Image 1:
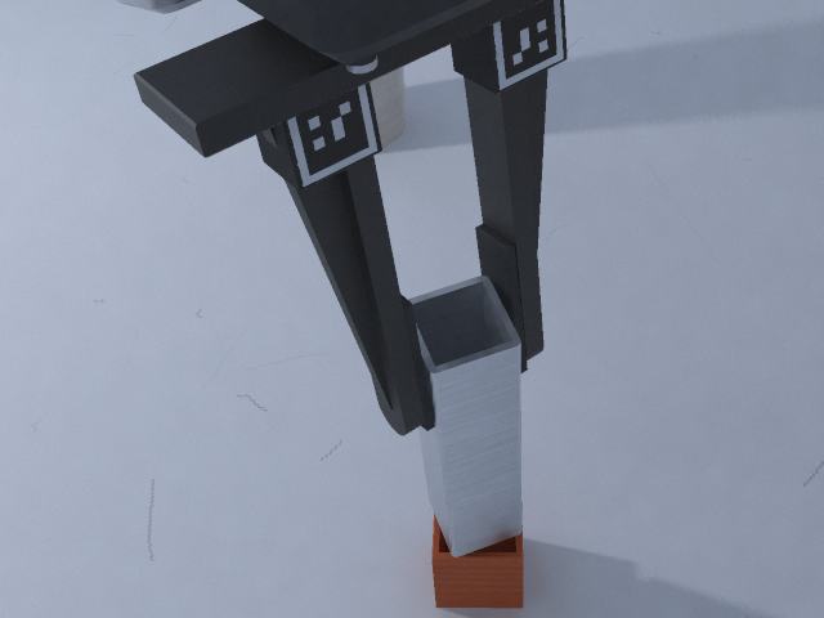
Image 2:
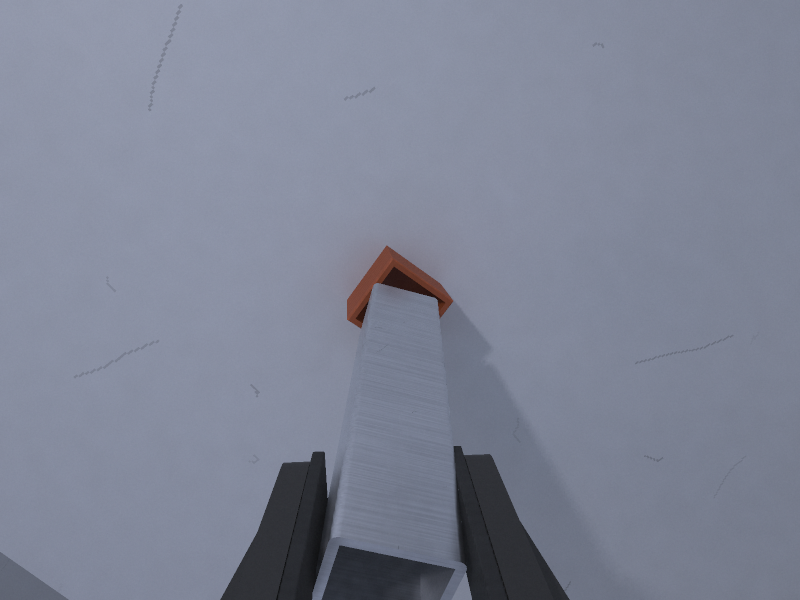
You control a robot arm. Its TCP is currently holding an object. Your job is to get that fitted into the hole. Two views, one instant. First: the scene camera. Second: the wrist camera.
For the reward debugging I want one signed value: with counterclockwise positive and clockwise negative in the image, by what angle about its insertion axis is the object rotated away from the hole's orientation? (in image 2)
21.4°

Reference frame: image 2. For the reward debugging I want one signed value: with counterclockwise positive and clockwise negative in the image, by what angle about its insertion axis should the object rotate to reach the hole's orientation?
-21.4°

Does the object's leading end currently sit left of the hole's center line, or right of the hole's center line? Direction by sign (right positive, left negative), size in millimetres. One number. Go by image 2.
-1.7

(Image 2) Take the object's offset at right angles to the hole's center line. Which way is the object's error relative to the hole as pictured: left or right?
Left

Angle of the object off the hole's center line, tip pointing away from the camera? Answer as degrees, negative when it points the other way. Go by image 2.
-6.7

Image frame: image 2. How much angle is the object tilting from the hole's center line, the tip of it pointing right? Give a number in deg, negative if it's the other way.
9.8

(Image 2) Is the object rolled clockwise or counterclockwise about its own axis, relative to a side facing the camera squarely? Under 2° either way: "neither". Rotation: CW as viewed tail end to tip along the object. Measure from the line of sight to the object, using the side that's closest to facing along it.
Clockwise

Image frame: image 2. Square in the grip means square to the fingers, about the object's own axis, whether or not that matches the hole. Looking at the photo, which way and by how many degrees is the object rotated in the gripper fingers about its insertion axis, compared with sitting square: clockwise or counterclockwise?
clockwise, 16.2°

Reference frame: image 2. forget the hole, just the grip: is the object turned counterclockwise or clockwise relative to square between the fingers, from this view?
clockwise
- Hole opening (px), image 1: x=477, y=521
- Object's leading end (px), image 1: x=474, y=513
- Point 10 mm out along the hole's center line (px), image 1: x=476, y=497
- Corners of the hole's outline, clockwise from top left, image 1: x=441, y=492, x=514, y=492, x=516, y=552, x=438, y=552
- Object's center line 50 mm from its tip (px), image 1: x=466, y=415
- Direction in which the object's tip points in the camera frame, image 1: [0.08, 0.61, 0.79]
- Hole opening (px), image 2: x=400, y=310
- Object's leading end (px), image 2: x=397, y=319
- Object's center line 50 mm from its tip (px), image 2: x=391, y=428
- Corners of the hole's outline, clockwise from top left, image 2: x=393, y=266, x=445, y=302, x=407, y=352, x=355, y=318
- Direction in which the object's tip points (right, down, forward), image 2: [0.02, -0.43, 0.90]
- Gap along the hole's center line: 5.4 mm
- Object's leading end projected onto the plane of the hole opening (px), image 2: x=396, y=313
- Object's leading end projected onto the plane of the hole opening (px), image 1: x=475, y=526

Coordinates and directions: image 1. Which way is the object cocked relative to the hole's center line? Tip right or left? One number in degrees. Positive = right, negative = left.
0.8

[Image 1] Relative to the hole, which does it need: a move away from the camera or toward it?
away

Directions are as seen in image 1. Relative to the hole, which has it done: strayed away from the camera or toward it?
toward

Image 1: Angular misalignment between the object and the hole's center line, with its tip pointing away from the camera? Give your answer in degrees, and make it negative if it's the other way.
11.8

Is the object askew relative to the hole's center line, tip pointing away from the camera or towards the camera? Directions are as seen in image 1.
Away
